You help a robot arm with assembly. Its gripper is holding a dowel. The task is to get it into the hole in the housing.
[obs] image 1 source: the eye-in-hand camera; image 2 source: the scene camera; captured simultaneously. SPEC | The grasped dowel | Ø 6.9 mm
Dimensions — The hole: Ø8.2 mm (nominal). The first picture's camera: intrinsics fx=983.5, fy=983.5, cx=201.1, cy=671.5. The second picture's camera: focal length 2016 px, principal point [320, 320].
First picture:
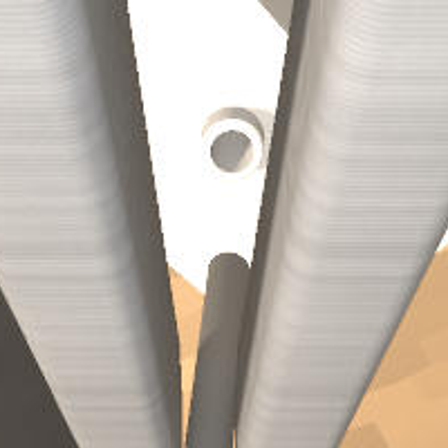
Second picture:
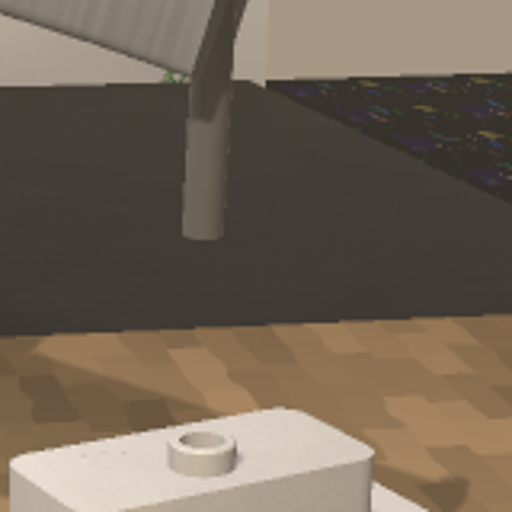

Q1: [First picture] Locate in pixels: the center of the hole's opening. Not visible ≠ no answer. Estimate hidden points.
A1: [232, 152]
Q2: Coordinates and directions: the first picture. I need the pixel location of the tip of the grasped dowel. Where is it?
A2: [228, 270]
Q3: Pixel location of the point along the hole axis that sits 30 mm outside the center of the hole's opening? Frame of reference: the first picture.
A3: [228, 251]
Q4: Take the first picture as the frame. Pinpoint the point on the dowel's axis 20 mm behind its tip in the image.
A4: [219, 355]
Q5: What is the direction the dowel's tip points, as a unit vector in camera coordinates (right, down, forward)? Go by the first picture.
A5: [0.09, -0.86, 0.50]
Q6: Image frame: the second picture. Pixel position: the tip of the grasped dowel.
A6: [202, 233]
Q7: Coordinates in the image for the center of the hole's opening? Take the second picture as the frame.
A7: [202, 440]
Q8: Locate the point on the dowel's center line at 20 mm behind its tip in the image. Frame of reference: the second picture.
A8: [209, 118]
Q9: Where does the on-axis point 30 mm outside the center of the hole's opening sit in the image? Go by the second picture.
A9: [207, 273]
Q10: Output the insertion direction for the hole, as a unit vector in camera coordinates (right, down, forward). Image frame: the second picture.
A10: [-0.05, 0.96, 0.29]
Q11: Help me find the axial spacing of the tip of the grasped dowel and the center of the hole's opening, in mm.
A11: 37
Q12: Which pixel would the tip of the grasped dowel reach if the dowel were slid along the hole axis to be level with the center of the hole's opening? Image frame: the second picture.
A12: [196, 439]
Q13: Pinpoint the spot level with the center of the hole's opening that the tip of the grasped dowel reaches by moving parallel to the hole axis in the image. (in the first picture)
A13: [233, 145]
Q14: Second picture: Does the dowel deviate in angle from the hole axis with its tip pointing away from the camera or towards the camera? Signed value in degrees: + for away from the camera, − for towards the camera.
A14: 3
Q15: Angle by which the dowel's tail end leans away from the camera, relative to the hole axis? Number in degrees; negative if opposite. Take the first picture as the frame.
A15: 2
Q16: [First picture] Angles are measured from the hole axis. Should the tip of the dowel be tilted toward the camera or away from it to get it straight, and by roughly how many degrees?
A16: Away from the camera, 2°
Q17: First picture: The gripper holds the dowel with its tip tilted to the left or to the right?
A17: The tip is tilted to the right.
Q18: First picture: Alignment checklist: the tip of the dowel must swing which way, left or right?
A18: left
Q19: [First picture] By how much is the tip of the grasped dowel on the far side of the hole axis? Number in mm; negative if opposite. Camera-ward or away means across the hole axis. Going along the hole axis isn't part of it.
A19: -1
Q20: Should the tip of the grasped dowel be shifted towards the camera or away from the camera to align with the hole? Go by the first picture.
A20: Away
